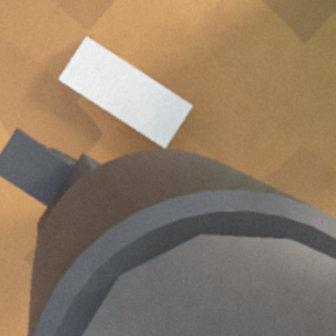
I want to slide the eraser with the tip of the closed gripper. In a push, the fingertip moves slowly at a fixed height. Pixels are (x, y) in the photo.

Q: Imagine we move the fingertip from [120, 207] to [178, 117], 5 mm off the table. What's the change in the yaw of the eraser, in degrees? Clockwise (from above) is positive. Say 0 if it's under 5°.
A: -38
